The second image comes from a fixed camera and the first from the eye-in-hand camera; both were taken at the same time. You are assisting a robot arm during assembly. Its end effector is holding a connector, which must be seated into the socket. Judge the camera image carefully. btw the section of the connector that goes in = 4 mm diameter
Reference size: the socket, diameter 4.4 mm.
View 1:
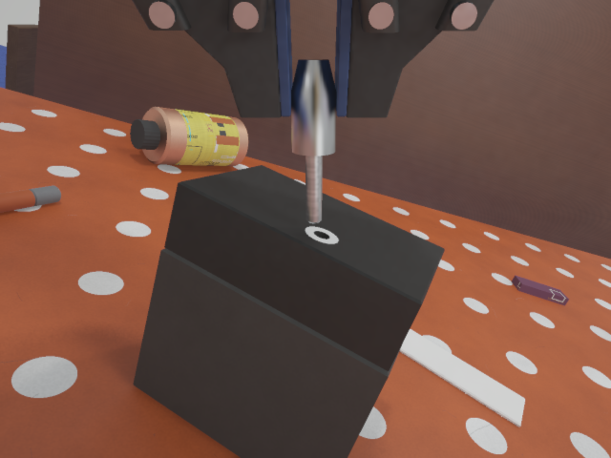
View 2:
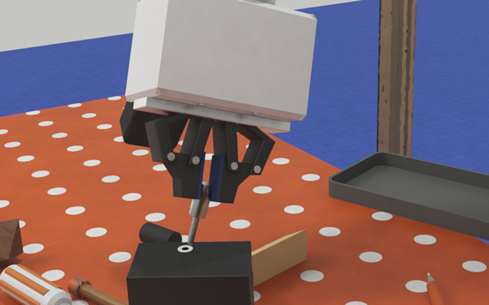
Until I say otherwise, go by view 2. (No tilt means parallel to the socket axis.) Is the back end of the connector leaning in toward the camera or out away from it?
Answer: away
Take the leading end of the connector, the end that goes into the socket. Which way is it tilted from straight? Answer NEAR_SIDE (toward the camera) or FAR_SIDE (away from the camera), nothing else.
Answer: NEAR_SIDE
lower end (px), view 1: [313, 221]
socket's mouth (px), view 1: [321, 235]
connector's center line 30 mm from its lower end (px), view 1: [313, 97]
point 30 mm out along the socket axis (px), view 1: [363, 121]
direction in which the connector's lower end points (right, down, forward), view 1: [0.00, 0.92, 0.40]
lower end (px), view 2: [190, 243]
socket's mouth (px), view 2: [185, 248]
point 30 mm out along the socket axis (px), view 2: [182, 202]
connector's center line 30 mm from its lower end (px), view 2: [202, 196]
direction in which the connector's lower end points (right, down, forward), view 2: [-0.25, 0.94, 0.21]
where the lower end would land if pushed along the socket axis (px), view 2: [190, 247]
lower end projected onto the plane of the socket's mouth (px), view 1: [310, 231]
